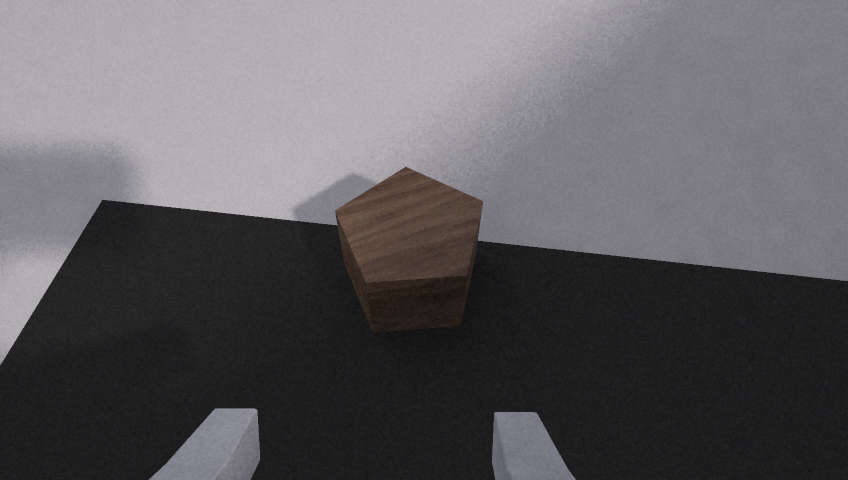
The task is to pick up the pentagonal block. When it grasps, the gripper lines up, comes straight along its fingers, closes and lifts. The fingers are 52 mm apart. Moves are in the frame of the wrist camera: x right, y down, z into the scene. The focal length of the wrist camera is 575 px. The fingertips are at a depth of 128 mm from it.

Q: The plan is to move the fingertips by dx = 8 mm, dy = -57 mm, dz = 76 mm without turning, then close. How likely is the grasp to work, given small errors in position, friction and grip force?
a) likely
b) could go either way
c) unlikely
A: c

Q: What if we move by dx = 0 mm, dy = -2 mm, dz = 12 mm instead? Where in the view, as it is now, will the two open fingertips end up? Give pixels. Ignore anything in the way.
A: (272, 409) and (487, 411)

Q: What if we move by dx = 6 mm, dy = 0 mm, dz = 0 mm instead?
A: (287, 435) and (521, 438)

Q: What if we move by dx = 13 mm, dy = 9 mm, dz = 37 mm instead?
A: (342, 423) and (523, 425)

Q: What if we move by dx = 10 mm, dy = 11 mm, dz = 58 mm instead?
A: (339, 409) and (501, 411)

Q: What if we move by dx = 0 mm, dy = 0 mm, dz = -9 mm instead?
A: (246, 449) and (498, 453)

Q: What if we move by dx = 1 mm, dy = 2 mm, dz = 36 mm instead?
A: (299, 397) and (482, 399)
